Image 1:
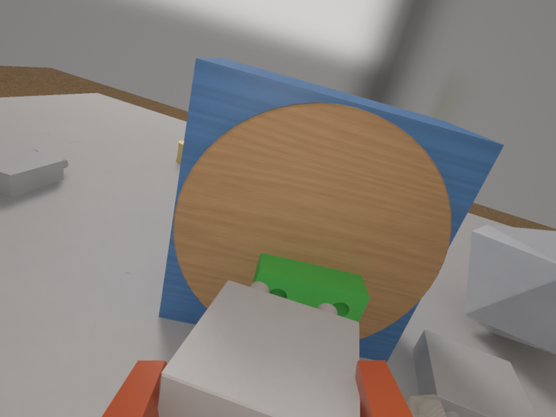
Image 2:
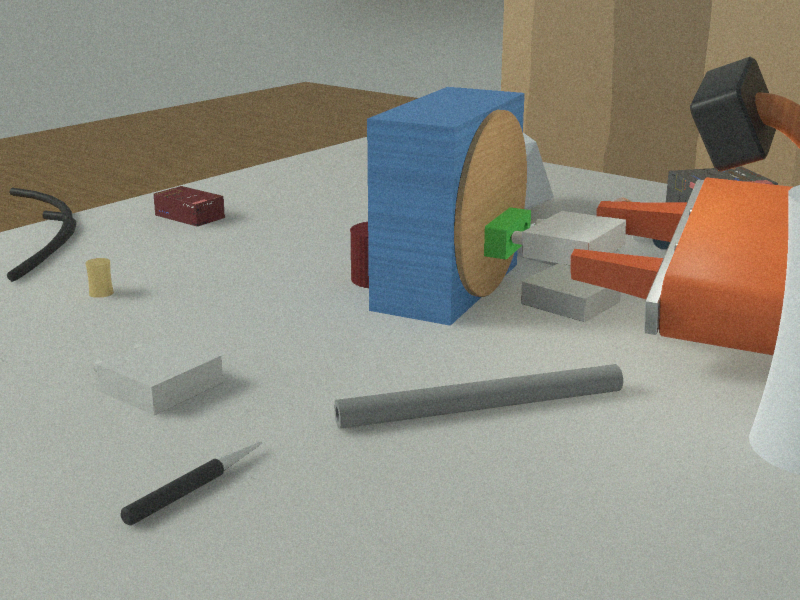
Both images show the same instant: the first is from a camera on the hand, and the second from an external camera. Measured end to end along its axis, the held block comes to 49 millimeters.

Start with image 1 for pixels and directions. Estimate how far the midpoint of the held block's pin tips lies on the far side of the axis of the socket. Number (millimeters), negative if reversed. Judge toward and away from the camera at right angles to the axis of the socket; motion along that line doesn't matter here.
-7.2
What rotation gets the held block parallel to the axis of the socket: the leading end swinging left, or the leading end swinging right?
Left
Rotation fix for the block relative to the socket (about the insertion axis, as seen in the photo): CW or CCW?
CW
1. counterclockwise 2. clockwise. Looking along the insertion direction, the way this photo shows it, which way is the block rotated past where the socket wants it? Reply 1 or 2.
1
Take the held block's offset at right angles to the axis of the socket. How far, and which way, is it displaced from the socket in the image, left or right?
5.3 mm left
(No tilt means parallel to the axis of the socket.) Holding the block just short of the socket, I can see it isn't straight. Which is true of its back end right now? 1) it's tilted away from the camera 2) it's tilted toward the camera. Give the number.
2
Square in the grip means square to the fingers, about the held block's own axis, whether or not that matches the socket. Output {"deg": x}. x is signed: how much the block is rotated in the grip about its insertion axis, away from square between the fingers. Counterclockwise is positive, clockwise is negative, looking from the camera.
{"deg": -13}
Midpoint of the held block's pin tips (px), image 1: (293, 300)
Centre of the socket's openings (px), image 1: (308, 303)
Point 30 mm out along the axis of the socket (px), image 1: (315, 374)
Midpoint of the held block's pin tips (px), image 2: (525, 230)
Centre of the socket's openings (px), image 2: (518, 234)
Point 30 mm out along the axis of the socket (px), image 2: (571, 241)
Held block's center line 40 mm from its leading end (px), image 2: (591, 241)
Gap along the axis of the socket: 6.5 mm
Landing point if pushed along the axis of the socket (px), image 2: (514, 229)
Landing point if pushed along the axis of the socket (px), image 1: (292, 288)
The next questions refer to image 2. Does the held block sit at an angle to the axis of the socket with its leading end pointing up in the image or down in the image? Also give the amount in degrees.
Up, 1°
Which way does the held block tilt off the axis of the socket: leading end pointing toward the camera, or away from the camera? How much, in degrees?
Away, 13°
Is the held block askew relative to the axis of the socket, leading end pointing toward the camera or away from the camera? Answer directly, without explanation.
Away
